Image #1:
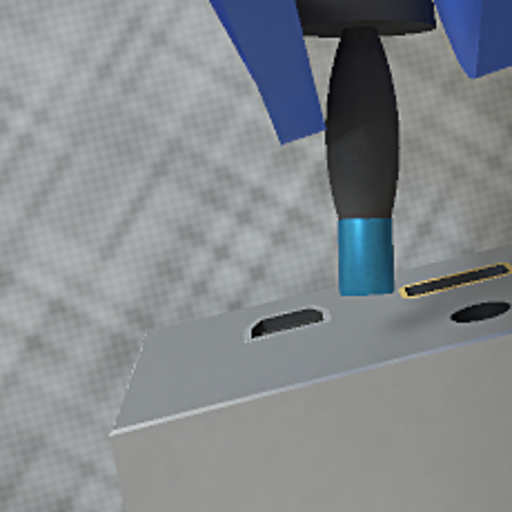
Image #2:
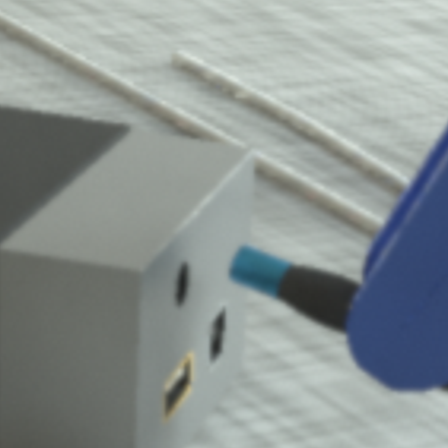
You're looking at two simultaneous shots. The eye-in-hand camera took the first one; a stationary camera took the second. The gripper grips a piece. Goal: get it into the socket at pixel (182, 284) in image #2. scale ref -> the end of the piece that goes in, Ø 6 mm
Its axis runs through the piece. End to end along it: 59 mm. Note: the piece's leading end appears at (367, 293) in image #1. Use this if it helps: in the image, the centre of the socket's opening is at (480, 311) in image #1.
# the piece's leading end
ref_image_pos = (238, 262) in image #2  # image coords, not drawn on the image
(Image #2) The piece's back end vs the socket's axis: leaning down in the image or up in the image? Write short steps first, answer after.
Tip at (238, 262)
10 mm back along its center line: (298, 287)
If it were straight, that would be at (304, 273)
The difference has a component of 14.9 px down in the image
At about 6.77 px/mm, that's 14.9 / 6.77 = 2.2 mm
Its back end leans asin(2.2 / 10) = 13° that way, so its tip points up in the image
=> Down

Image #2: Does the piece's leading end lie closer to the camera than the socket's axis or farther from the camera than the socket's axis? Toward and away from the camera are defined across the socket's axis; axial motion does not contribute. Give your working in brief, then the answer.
Image #2: tip at (238, 262), socket at (182, 284)
Image #1: tip at (367, 293), socket at (480, 311)
Let g be the gap along the axis, d the offset away from image #2's camera, and s the offset downward in image #2
s ≈ -4.4 mm
In image #2 it looks 7.5 mm out along the axis: 0.97 g + 0.25 d = 7.5
In image #1 it looks -11.6 mm across the axis (right is positive): -0.97 d + 0.24 s = -11.6
Solving: g = 4.9 mm, d = 10.9 mm
=> Farther

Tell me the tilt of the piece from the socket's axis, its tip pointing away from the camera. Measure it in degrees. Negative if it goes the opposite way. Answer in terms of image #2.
7

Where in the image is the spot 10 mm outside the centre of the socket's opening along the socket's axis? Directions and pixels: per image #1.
(462, 223)

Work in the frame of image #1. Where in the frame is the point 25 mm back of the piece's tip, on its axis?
(360, 62)

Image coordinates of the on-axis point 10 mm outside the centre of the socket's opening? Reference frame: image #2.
(250, 295)

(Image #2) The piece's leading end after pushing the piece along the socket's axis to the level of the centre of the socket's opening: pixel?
(205, 257)

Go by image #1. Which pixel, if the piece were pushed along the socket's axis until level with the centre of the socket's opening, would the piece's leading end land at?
(376, 338)
